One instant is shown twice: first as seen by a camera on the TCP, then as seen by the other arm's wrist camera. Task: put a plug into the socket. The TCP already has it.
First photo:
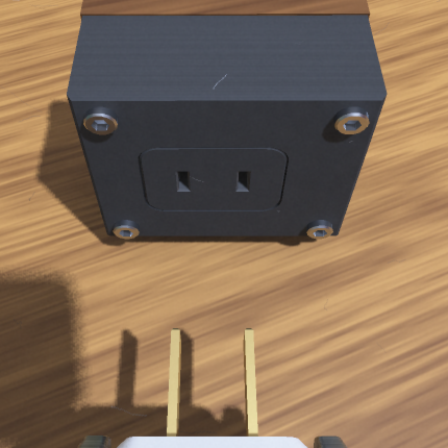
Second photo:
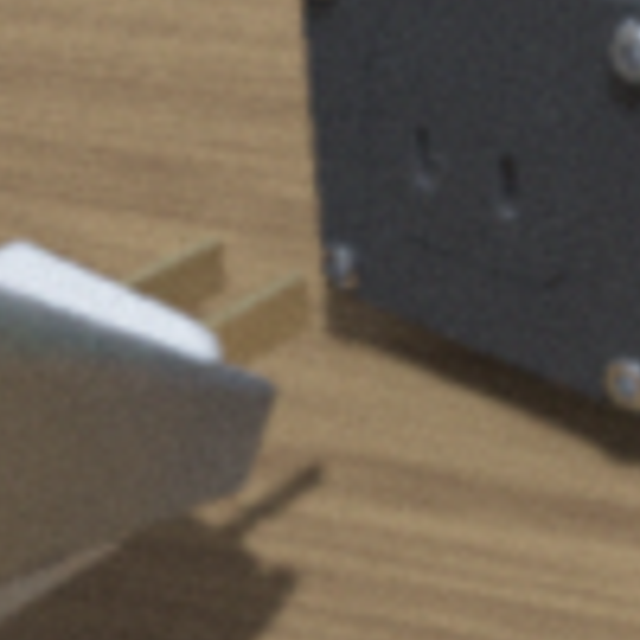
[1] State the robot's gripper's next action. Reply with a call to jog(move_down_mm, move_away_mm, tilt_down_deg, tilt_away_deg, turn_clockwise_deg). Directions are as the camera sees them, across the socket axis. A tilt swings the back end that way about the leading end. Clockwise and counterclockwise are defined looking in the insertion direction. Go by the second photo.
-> jog(0.1, -0.2, 0, 0, 0)
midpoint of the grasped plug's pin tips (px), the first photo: [212, 333]
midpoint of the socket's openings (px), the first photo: [213, 181]
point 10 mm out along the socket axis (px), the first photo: [213, 223]
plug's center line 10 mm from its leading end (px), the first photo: [212, 393]
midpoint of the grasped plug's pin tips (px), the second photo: [263, 279]
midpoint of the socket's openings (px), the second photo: [462, 171]
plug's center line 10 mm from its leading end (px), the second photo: [192, 317]
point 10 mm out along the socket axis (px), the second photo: [405, 202]
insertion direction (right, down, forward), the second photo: [0.65, -0.41, 0.64]
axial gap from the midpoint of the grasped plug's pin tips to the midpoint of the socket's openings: 3.2 cm
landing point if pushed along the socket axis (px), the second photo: [461, 171]
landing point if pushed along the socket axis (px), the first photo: [212, 181]
